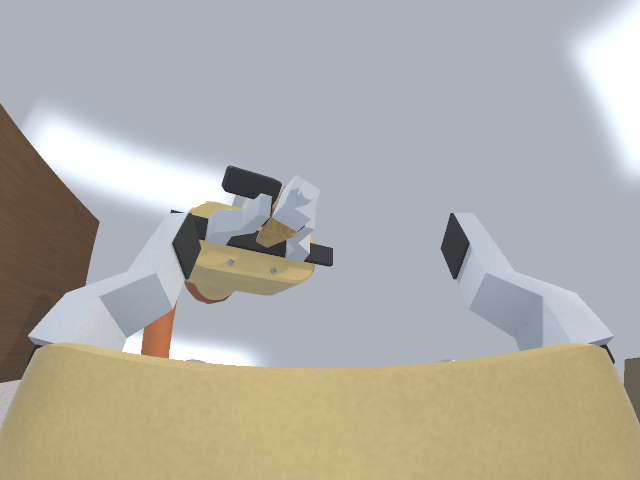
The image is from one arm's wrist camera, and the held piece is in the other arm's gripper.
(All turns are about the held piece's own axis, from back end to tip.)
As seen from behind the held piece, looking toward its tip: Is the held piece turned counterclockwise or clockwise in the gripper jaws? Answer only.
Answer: counterclockwise
